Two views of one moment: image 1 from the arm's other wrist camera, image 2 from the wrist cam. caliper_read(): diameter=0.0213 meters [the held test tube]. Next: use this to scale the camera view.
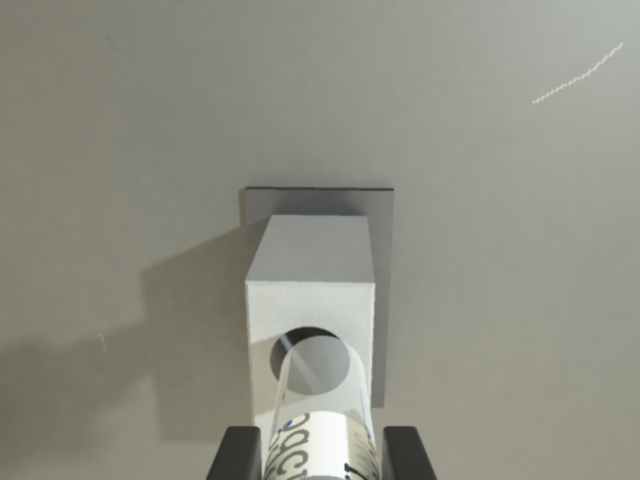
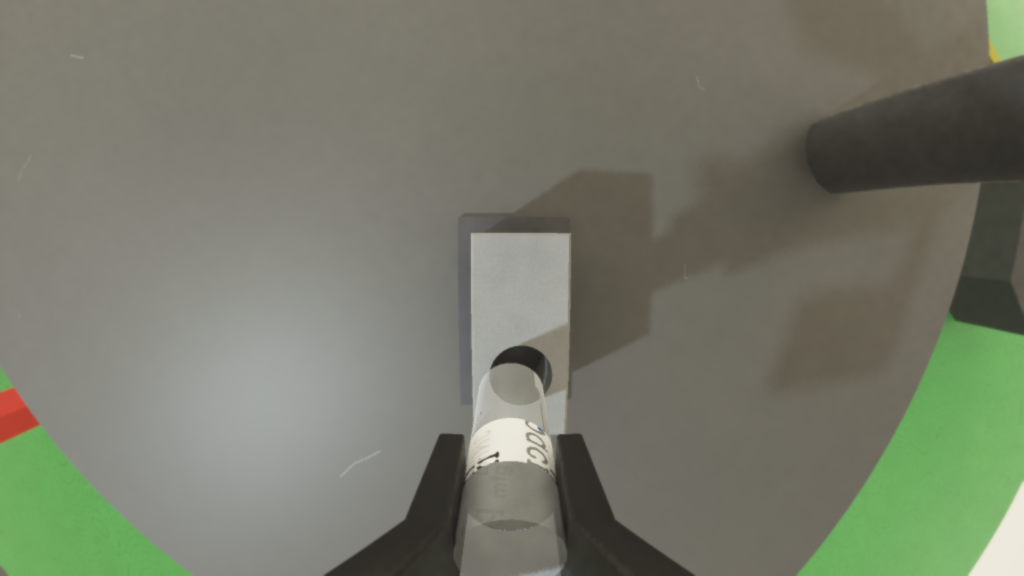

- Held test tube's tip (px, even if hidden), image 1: (322, 372)
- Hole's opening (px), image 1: (309, 361)
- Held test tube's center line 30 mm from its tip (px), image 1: (321, 442)
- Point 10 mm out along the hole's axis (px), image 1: (307, 383)
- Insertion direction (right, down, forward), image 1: [0.04, -0.34, 0.94]
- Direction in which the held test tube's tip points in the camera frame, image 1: [0.00, -0.22, 0.97]
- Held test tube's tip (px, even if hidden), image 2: (511, 391)
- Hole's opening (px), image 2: (520, 376)
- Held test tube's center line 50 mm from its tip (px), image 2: (510, 486)
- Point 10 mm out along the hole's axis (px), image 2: (522, 385)
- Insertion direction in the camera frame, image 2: [-0.04, -0.10, 0.99]
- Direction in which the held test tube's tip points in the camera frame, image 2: [0.00, -0.22, 0.97]
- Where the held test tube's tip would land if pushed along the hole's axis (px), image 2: (510, 383)
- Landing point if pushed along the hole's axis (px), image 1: (323, 354)

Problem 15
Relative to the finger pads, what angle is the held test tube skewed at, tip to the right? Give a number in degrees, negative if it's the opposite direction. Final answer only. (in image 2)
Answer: 0.0

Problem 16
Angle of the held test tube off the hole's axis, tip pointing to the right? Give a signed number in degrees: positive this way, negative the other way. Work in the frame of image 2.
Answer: 3.2

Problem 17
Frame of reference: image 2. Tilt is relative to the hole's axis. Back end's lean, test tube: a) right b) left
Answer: b

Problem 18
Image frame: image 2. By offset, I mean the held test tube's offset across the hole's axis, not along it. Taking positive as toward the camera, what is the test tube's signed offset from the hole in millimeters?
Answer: -2.0 mm

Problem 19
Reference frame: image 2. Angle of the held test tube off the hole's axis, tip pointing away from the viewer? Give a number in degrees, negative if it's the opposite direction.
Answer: -6.8

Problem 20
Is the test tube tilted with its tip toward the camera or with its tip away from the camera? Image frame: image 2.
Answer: It's tilted 6.8° with its tip toward the camera.

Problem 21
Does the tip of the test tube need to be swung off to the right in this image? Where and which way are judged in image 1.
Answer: Yes.

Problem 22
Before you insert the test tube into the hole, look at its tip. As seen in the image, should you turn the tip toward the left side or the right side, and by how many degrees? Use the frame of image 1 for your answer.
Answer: The right side, 1.6 degrees

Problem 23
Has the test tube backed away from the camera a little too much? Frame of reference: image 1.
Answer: No

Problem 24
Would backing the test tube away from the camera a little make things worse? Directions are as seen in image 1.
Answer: No
